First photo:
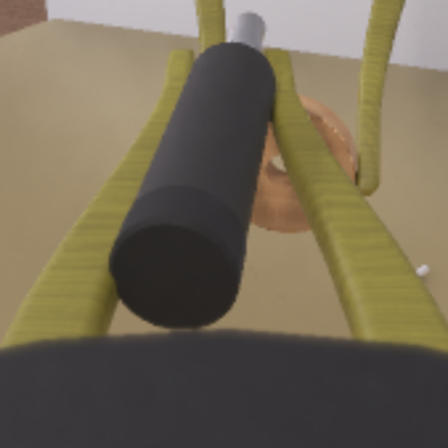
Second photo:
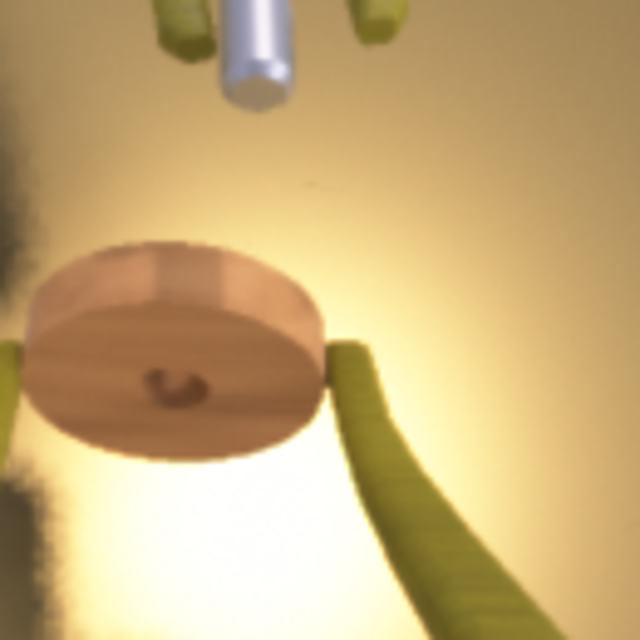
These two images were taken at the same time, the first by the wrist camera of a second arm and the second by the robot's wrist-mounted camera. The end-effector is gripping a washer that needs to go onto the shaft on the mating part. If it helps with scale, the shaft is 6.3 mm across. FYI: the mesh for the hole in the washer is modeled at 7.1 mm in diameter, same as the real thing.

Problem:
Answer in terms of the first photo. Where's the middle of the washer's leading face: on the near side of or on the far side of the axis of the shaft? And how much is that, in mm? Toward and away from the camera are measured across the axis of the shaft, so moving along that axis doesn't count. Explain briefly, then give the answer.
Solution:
The first photo: leading end at [283, 171], shaft at [250, 26]
The second photo: leading end at [176, 329], shaft at [258, 93]
Let g be the gap along the axis, d the offset away from the first photo's camera, and s the offset to the right in the first photo
s ≈ 12.1 mm
In the first photo it looks -26.2 mm out along the axis: 0.36 g - 0.93 d + 0.09 s = -26.2
In the second photo it looks 22.3 mm out along the axis: 0.72 g + 0.69 d + 0.07 s = 22.3
Solving: g = 1.2 mm, d = 29.8 mm
Final answer: 29.8 mm to the far side
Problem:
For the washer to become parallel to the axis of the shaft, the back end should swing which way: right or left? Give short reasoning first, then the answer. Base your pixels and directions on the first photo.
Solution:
Leading end at [283, 171]
10 mm back along its center line: [288, 149]
If it were straight, that would be at [286, 148]
The difference has a component of 2.8 px right
At about 4.72 px/mm, that's 2.8 / 4.72 = 0.6 mm
Its back end leans asin(0.6 / 10) = 3° that way, so its leading end points left
Final answer: Left
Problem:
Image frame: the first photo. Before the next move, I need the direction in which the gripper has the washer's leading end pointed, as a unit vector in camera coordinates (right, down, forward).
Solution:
[-0.22, 0.30, -0.93]
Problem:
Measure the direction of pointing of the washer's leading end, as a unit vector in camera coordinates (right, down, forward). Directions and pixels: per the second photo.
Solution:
[0.08, -0.80, 0.60]
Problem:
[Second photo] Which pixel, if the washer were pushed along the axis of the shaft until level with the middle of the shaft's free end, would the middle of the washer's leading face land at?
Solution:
[175, 318]
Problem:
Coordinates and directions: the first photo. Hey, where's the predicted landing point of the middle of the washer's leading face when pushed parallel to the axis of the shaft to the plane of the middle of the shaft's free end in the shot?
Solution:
[282, 174]
